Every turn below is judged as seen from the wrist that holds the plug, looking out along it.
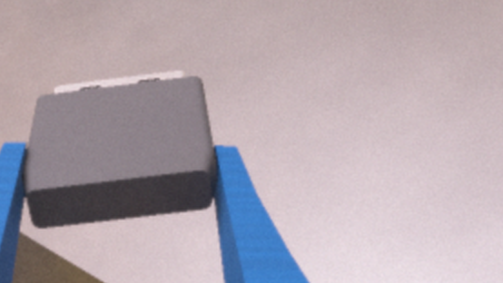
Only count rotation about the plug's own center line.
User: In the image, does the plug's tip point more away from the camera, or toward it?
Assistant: away
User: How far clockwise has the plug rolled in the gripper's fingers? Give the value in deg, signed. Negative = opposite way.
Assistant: -9
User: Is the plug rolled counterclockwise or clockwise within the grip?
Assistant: counterclockwise
